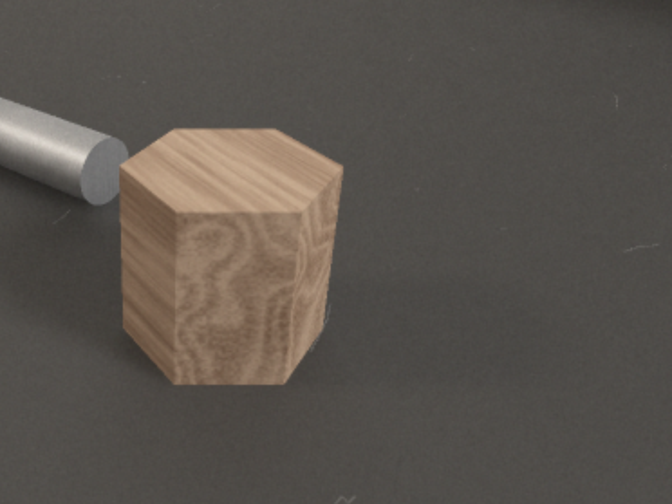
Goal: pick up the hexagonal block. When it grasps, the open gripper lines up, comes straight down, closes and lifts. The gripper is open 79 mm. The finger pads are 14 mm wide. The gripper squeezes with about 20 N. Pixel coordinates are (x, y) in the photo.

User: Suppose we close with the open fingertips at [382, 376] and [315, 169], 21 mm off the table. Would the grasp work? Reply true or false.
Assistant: false
